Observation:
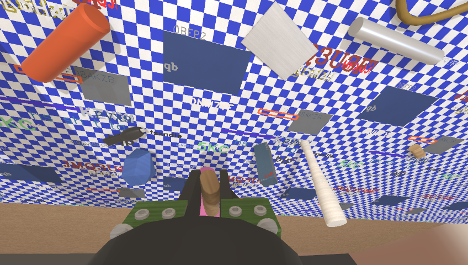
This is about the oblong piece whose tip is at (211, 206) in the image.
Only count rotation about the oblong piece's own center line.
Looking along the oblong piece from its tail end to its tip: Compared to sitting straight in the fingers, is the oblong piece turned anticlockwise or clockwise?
Anticlockwise

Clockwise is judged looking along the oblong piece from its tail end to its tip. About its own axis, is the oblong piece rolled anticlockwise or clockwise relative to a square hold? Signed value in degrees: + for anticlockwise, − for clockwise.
20

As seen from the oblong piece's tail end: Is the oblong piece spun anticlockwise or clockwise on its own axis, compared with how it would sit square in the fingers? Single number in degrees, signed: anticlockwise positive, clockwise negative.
20
